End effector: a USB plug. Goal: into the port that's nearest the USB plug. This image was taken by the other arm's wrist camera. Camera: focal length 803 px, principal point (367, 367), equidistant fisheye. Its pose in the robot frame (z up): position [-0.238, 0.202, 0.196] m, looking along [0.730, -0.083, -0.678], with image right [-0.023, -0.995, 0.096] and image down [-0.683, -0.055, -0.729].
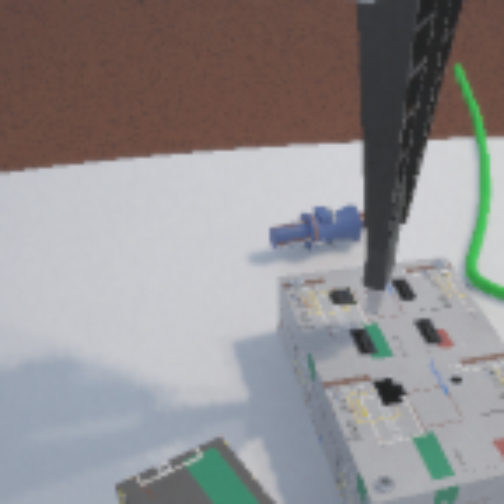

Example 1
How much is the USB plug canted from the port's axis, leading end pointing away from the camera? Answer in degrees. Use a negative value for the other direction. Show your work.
Leading end at (374, 304)
20 mm back along its center line: (380, 258)
If it were straight, that would be at (380, 258)
The difference has a component of 0.0 px away from the camera
At about 1.7 px/mm, that's 0.0 / 1.7 = 0.0 mm
Its rear end leans asin(0.0 / 20) = 0° that way
So: 0
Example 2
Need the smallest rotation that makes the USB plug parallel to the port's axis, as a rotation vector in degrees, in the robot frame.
[0, 0, 0]
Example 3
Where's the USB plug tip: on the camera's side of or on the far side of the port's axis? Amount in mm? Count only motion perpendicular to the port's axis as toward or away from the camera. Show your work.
Leading end at (374, 304), port at (363, 341)
Gap along the axis ≈ 10.6 mm
Pushed straight in, it lands at (371, 327)
Its miss has a component of 14.8 px away from the camera
Scale that way ≈ 1.82 px/mm
Offset = 14.8 / 1.82 = 8.1 mm
So: Far side, 8.1 mm
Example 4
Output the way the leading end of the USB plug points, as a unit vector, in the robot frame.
[0.00, 0.00, -1.00]
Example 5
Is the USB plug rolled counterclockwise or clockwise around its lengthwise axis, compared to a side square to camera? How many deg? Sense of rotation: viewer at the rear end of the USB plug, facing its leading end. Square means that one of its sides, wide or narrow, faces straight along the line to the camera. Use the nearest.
Hard to tell from this view: probably between 39° clockwise and 2° clockwise. A closer look or another angle would help.
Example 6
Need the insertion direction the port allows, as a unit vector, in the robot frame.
[0.00, 0.00, -1.00]
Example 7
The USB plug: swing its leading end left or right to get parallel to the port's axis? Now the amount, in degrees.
0°
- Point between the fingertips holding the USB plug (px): (387, 233)
